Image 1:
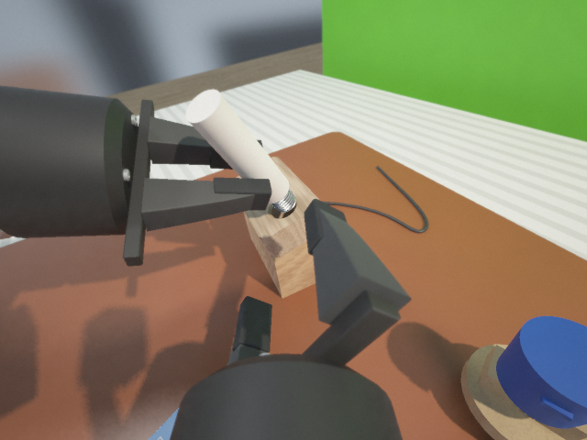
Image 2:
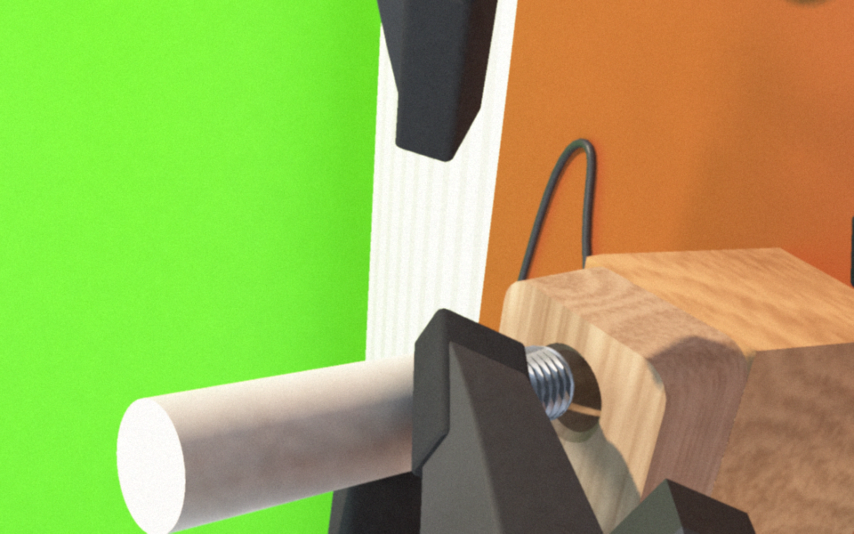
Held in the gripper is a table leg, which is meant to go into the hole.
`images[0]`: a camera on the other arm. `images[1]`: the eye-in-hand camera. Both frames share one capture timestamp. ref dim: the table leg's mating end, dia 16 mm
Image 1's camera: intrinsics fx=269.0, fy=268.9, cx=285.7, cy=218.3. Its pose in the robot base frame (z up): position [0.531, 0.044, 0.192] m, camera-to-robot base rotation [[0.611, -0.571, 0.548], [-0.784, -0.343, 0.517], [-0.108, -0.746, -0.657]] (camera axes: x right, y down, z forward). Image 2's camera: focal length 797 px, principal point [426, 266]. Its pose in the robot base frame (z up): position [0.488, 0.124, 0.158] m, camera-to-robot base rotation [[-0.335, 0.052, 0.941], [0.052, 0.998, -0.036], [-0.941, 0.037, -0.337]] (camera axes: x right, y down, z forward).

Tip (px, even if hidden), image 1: [285, 202]
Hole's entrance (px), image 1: [282, 207]
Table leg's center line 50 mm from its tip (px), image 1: [249, 160]
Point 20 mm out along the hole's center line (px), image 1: [271, 186]
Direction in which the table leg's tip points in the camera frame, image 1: [0.38, 0.40, 0.83]
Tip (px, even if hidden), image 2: [544, 382]
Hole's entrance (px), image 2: [565, 392]
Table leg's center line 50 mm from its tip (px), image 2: [368, 419]
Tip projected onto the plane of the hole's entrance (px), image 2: [555, 379]
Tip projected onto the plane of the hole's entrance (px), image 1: [287, 205]

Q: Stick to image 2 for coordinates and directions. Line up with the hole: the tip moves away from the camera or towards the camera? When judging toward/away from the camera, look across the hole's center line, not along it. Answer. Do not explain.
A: Towards

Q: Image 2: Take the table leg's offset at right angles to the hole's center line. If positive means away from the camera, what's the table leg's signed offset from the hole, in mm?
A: +1.8 mm

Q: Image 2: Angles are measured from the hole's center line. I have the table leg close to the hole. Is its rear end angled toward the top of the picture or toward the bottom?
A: Top

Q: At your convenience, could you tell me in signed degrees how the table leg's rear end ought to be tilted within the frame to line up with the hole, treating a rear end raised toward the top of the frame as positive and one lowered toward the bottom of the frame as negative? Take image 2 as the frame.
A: -2°

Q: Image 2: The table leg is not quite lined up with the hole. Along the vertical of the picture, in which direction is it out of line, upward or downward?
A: Upward

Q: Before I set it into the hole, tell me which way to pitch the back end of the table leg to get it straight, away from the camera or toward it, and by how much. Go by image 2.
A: Away from the camera by 16°

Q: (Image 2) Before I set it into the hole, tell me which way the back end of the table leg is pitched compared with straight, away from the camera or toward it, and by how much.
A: Toward the camera by 16°
